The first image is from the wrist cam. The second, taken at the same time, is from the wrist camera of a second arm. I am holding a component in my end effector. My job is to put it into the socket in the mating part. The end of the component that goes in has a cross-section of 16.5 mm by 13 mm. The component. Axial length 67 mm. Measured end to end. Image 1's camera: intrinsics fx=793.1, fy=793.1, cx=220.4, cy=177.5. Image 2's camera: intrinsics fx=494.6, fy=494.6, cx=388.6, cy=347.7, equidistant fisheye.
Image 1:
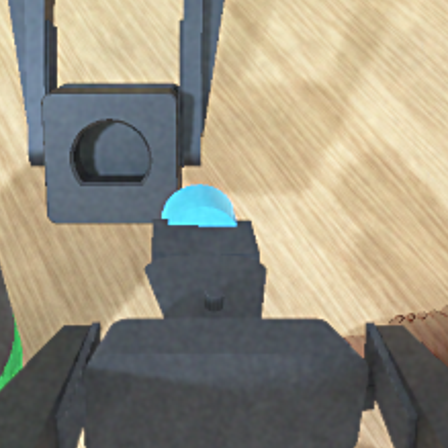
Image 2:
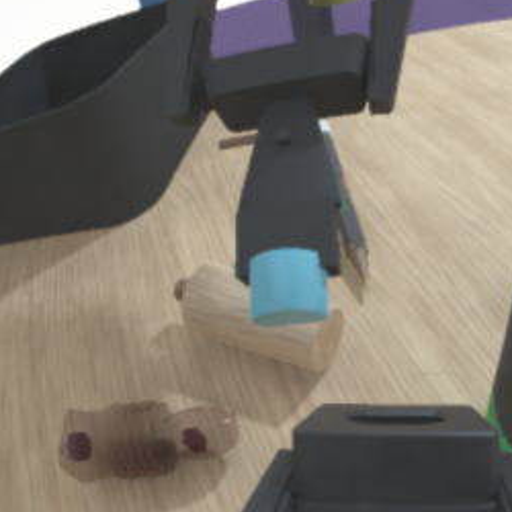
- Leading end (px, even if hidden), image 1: [198, 215]
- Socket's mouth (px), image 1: [110, 159]
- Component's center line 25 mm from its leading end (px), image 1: [206, 270]
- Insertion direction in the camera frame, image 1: [0.00, -0.22, 0.97]
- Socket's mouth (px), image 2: [396, 415]
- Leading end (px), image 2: [289, 319]
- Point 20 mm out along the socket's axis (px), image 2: [397, 307]
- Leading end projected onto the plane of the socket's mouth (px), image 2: [289, 406]
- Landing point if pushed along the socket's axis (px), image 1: [200, 196]

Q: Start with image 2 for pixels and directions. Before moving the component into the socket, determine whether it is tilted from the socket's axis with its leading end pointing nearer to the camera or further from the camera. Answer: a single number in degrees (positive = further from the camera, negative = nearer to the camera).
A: -11

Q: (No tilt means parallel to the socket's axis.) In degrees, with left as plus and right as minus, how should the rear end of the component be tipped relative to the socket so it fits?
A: -4°

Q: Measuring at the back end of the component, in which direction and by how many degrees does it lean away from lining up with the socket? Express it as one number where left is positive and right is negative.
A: +4°

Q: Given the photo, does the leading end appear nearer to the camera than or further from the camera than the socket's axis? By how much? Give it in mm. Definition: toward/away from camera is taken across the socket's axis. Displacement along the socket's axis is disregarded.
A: Further, 12 mm

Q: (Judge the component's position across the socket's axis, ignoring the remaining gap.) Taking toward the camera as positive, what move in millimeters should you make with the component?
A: 12 mm

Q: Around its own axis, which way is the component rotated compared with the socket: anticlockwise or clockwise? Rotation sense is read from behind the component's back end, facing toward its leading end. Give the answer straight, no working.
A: Clockwise
